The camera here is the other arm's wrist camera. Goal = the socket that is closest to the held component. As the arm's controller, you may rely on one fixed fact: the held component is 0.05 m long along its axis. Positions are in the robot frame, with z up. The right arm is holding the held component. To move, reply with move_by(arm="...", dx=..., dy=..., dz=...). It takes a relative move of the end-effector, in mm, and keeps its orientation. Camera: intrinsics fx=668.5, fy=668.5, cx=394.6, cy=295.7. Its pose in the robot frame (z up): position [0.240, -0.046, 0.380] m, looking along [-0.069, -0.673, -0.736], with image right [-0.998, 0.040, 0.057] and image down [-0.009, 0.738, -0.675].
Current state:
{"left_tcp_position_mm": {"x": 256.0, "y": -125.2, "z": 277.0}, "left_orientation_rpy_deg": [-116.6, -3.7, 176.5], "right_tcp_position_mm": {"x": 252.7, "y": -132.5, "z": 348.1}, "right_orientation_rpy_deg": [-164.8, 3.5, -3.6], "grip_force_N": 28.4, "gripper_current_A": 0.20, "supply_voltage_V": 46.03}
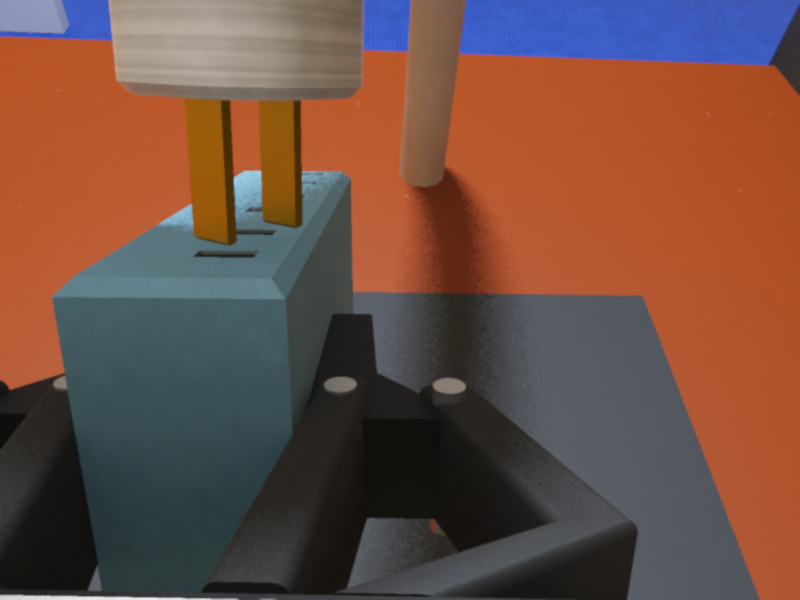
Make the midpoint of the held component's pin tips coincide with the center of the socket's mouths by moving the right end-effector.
move_by(arm="right", dx=2.4, dy=-2.0, dz=-3.7)
